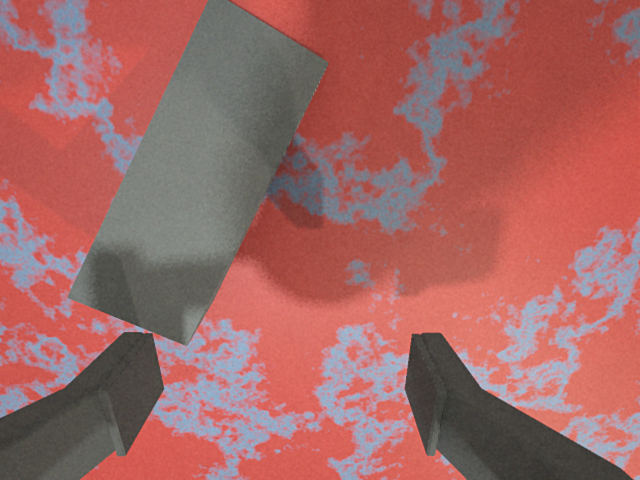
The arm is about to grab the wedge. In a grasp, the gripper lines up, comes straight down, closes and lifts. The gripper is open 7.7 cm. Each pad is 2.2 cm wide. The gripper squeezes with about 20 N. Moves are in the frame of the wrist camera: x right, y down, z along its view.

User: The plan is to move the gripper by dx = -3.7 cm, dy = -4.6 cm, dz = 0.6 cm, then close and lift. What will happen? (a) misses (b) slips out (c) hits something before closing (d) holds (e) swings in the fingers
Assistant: b

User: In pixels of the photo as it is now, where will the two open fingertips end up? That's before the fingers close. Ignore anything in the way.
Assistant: [57, 212] and [292, 214]

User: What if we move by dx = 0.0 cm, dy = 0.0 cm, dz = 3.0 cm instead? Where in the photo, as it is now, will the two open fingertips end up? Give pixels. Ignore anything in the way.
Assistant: [197, 332] and [387, 333]
